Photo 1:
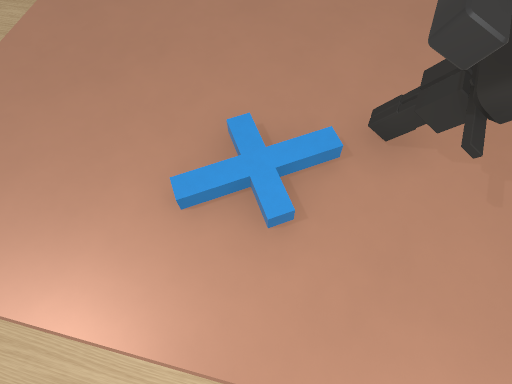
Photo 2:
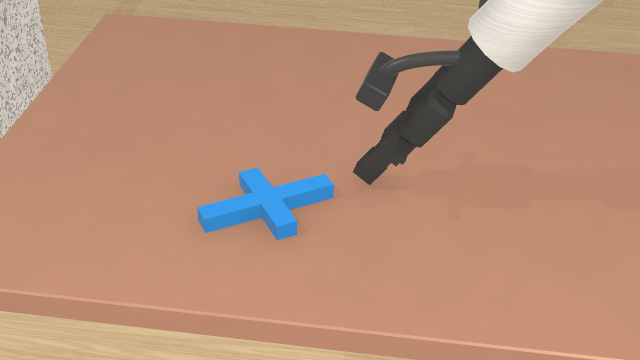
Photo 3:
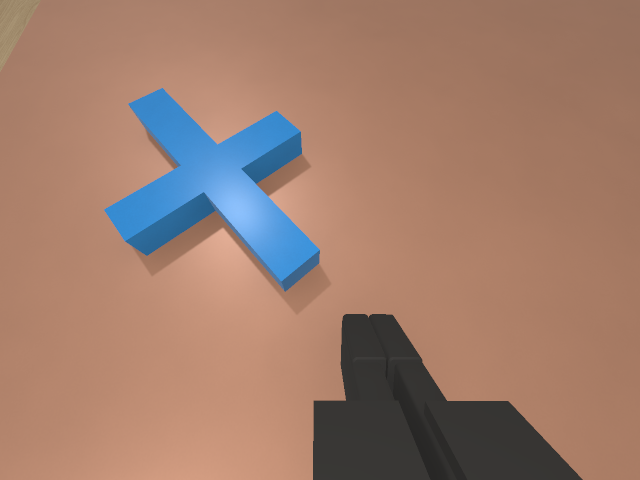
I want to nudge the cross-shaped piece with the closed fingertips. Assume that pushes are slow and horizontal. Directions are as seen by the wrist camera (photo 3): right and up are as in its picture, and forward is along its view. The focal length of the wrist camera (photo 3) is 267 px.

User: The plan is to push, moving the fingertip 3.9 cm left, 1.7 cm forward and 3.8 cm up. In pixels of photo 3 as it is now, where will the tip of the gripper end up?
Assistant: (279, 248)

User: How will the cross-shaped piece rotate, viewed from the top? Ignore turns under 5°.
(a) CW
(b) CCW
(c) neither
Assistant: c

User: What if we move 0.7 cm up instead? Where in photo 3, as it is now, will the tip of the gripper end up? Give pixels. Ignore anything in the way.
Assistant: (367, 324)
